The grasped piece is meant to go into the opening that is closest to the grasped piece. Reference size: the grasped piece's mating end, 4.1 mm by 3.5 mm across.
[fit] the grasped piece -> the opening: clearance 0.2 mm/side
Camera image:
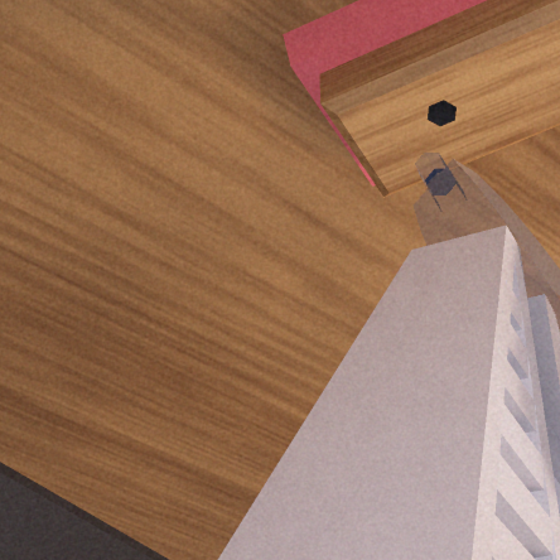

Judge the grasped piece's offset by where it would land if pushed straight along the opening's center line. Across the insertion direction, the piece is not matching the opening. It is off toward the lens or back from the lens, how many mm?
Back from the lens, 0.8 mm.

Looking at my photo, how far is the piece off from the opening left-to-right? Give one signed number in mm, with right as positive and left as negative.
-3.0 mm

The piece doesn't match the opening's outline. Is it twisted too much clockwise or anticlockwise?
anticlockwise

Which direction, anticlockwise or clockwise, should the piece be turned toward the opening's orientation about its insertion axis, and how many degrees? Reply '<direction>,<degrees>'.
clockwise,23.3

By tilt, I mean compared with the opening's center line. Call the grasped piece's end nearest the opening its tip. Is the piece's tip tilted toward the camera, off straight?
No.

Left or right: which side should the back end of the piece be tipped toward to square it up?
Left
